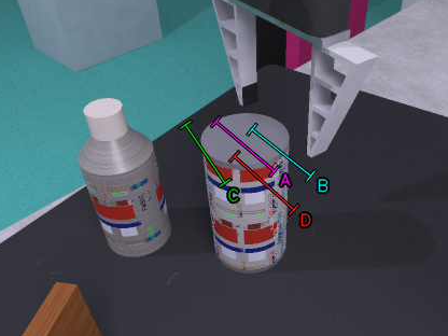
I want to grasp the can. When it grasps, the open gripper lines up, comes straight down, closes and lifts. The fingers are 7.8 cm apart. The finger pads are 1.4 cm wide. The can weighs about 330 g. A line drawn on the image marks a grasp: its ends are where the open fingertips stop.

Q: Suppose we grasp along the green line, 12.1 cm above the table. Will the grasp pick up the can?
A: No.
